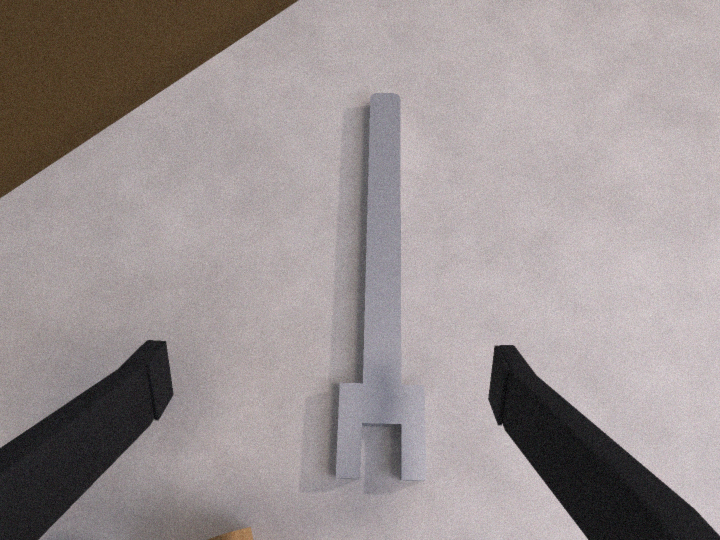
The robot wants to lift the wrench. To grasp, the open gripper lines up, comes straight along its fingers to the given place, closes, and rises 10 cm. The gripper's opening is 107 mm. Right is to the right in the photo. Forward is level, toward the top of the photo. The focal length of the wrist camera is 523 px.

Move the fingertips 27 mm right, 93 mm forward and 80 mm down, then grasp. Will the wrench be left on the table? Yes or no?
Yes

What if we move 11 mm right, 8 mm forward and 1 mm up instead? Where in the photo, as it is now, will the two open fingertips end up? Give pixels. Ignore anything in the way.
(204, 344) and (521, 348)

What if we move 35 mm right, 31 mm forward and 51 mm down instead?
(297, 325) and (536, 328)
